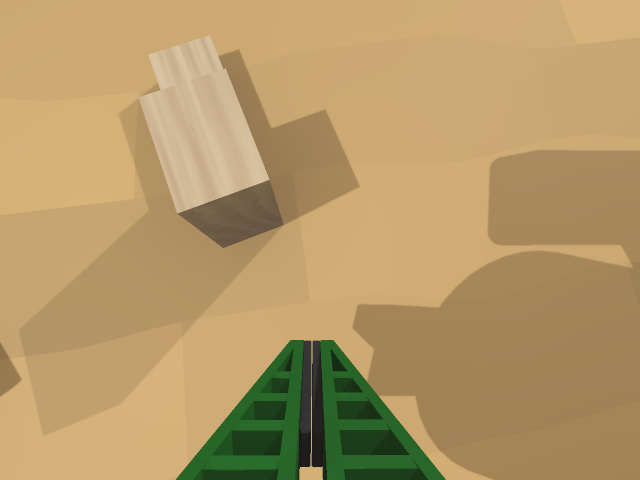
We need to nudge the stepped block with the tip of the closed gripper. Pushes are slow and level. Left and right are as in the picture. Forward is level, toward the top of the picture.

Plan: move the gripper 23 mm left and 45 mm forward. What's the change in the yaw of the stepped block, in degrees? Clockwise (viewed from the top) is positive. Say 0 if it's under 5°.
0

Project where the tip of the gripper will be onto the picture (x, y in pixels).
[235, 200]

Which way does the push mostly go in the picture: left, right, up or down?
up

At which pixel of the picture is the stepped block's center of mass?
[217, 151]
